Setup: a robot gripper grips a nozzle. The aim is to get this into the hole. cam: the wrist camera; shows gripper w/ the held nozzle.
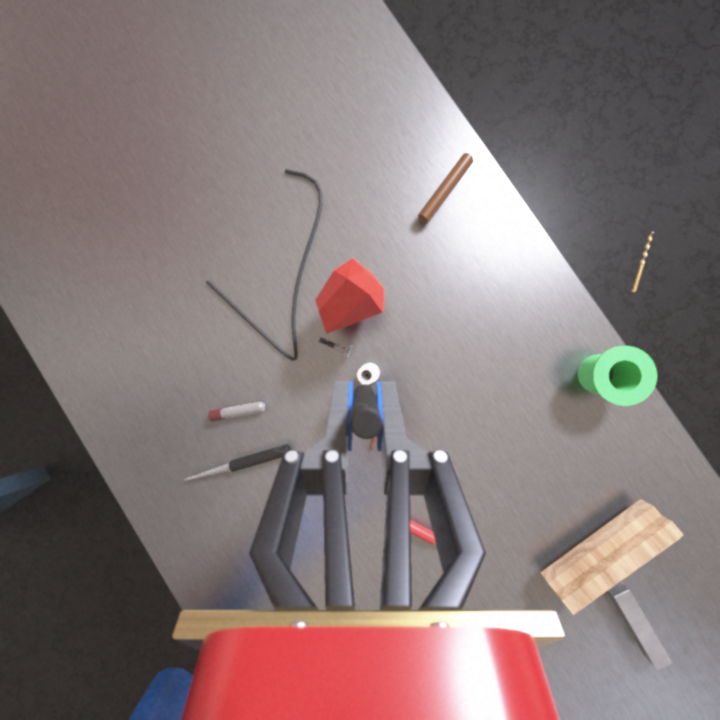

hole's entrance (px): [366, 375]
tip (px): [362, 382]
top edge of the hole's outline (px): [366, 369]
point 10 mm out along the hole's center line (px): [365, 375]
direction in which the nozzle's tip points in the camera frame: [0.00, -0.06, 1.00]
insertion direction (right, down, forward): [0.08, 0.00, 1.00]
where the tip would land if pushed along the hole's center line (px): [365, 379]
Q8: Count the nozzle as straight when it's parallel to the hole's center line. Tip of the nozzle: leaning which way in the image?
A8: Left
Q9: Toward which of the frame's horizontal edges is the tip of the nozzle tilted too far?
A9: Toward the top edge
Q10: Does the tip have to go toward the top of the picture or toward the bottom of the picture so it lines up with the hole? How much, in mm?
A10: up, 3.6 mm
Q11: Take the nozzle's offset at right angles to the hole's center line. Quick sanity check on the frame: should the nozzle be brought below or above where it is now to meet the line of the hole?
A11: Above
